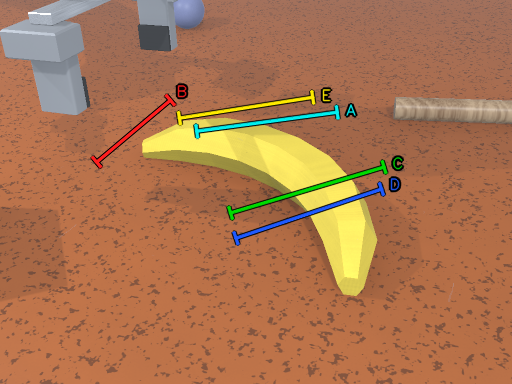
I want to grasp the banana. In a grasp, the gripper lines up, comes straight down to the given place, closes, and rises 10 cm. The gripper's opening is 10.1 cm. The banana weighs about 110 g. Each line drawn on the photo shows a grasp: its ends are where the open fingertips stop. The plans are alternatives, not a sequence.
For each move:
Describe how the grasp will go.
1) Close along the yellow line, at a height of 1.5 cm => The fingers miss it, and close on air.
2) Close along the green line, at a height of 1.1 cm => It's held firmly, and lifts cleanly.
